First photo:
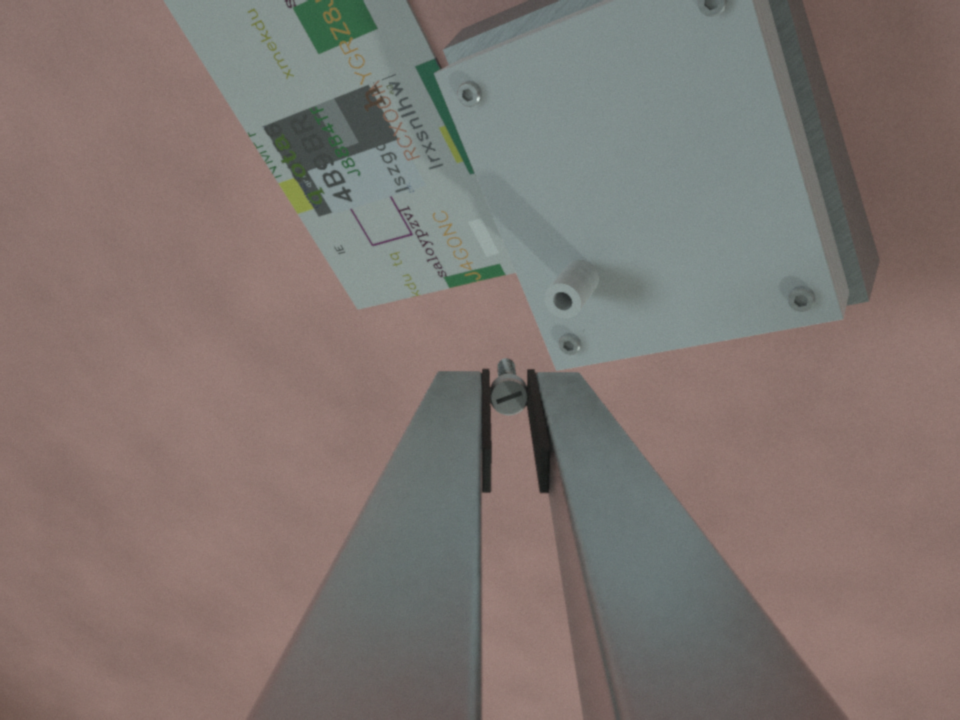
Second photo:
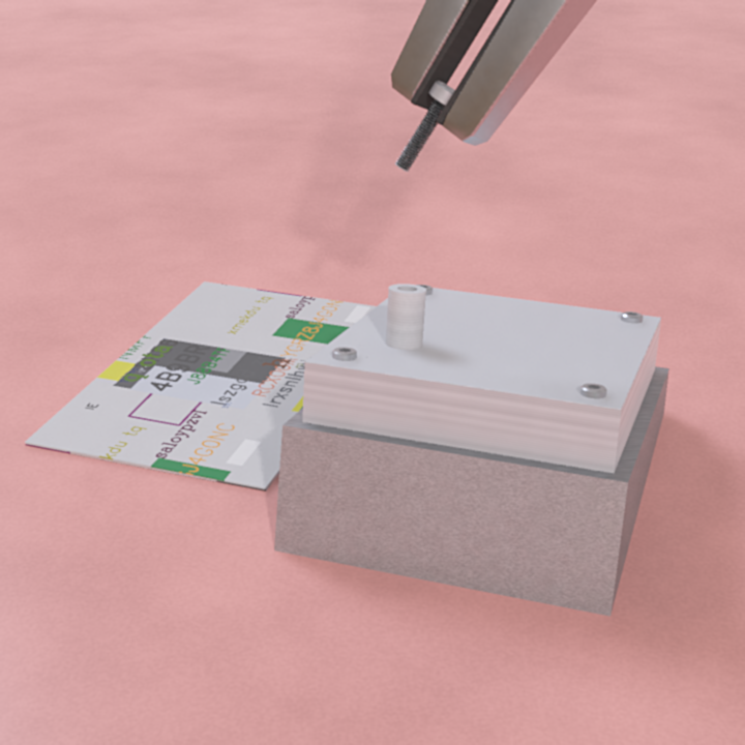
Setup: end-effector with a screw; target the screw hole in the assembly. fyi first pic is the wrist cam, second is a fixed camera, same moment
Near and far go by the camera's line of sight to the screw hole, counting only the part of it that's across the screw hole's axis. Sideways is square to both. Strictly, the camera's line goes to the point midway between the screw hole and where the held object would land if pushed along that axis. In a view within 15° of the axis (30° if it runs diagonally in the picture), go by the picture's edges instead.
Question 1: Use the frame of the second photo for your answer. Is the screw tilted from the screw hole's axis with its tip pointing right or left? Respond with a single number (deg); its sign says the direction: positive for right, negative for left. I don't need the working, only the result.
-28

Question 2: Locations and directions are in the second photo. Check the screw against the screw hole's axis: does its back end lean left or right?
Right

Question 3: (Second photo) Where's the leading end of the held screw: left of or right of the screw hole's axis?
Left

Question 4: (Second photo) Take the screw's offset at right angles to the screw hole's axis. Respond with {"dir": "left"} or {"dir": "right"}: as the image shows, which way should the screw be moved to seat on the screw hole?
{"dir": "right"}

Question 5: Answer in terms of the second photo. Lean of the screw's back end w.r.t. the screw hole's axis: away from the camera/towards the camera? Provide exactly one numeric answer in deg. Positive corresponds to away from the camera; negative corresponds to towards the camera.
-2

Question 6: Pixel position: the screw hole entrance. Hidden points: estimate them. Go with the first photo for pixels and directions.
(562,301)

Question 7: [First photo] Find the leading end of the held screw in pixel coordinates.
(506,366)

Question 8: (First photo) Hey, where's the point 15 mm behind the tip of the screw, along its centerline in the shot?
(508,394)

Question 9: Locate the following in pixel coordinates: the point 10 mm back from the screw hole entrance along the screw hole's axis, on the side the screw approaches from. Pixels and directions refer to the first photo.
(543,326)

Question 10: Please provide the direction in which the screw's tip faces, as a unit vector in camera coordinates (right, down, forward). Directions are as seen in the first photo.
[0.00, -0.27, 0.96]

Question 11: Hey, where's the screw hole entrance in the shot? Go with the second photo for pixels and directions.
(407,288)

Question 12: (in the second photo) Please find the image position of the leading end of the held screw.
(401,167)

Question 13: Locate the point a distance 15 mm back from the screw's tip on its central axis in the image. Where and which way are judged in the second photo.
(446,95)

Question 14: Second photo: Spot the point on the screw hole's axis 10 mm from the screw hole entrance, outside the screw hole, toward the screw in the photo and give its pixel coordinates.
(410,235)

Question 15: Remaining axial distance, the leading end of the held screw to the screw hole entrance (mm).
22 mm

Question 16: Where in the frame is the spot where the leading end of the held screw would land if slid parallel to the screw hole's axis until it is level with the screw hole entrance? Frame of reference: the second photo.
(394,287)

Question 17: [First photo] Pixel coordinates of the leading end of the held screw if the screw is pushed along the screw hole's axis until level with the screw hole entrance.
(552,307)
